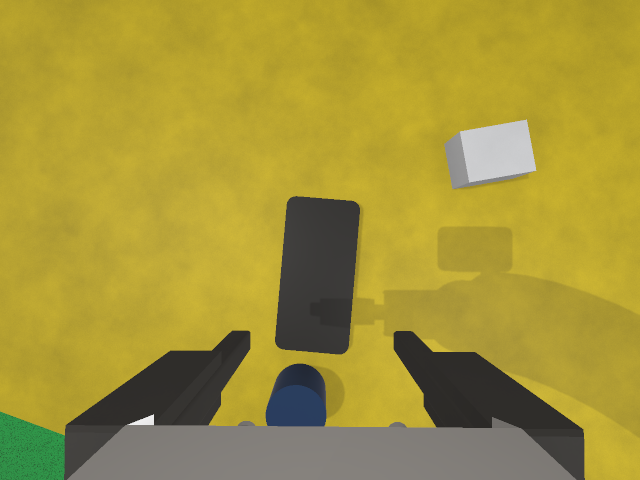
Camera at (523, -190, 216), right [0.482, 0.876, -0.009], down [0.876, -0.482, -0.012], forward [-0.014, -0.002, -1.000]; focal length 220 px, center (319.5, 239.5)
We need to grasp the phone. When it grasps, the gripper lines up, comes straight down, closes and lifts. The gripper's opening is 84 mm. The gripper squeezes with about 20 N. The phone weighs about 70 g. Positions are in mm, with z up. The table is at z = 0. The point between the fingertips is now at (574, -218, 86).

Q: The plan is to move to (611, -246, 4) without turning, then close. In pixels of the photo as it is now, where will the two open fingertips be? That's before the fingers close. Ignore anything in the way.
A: (271, 350) and (358, 351)

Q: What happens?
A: A finger catches its edge, and pushes it aside.
